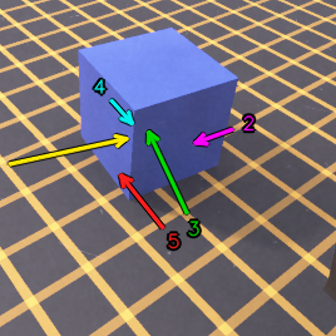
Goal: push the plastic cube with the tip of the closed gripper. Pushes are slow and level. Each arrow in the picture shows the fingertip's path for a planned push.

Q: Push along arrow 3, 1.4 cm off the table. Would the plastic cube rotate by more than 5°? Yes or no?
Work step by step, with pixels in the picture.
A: The push goes from [186, 212] to [148, 132].
In the picture, it goes mostly up.
The center of mass is at [151, 110]. Projected to the push's height, it's at [149, 132].
The push's line passes through the center of mass.
Pushing up, through the center of mass, slides it with almost no turn.
Answer: No
